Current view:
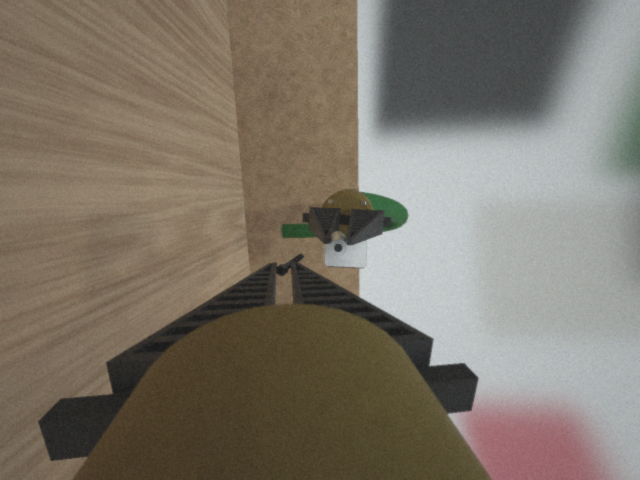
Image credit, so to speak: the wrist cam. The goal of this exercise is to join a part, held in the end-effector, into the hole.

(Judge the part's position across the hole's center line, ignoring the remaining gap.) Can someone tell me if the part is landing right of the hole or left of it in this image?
It's landing left of it.

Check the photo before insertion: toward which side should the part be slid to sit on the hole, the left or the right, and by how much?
The right, 21.9 mm

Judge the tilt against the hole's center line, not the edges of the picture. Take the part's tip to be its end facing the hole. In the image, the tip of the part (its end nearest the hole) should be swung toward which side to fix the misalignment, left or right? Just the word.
left

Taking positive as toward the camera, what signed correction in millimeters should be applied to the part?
+9.4 mm
